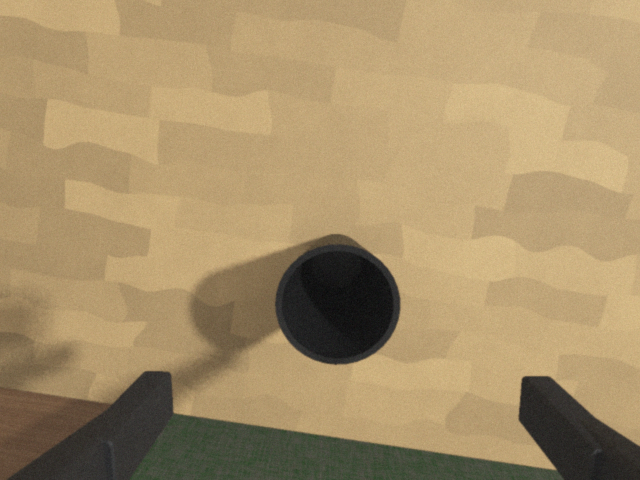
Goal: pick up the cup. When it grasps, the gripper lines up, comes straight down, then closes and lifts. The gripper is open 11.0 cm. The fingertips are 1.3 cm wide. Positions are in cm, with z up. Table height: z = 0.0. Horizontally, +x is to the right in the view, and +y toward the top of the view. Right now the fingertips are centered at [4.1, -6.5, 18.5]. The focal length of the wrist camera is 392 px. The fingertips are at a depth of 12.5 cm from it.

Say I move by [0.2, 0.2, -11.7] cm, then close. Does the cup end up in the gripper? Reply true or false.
true
